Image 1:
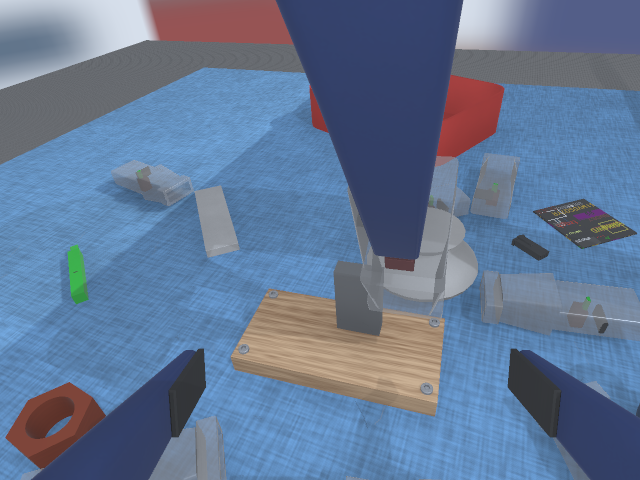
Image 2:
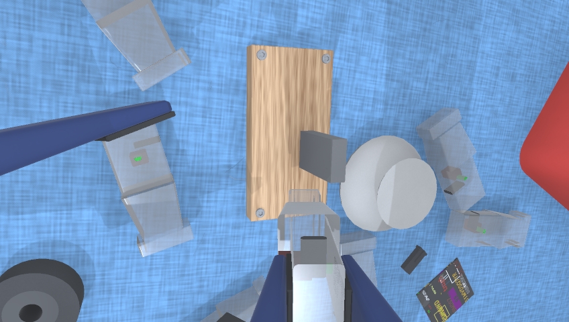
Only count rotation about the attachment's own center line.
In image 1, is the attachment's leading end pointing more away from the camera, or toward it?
away
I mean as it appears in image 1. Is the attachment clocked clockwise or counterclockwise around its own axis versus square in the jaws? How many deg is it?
0.0°
